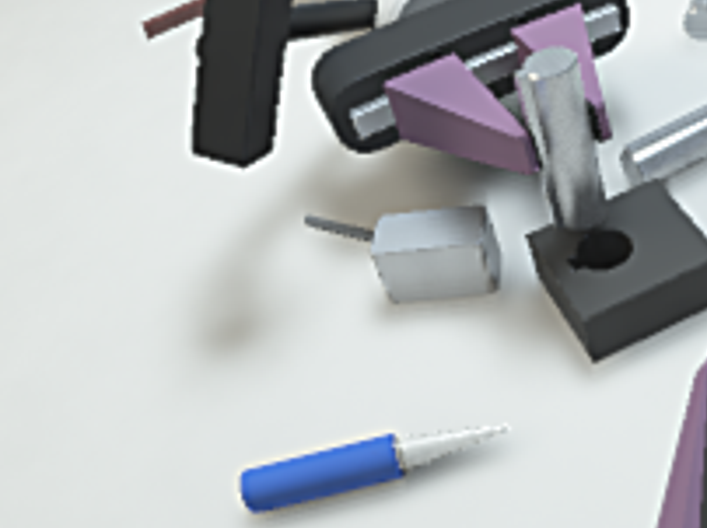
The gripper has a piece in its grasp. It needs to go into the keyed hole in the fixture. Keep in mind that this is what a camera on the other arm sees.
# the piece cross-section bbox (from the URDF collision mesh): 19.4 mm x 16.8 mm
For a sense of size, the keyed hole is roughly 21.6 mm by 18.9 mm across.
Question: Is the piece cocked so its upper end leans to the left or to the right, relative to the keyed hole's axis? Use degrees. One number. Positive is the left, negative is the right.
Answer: 0
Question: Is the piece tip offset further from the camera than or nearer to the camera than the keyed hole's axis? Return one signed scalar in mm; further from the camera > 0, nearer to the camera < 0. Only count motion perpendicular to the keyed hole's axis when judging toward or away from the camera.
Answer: 15
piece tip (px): [583, 213]
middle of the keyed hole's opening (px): [604, 249]
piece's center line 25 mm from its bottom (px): [570, 155]
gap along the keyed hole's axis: 4 mm
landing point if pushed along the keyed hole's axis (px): [585, 222]
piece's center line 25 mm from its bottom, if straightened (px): [570, 155]
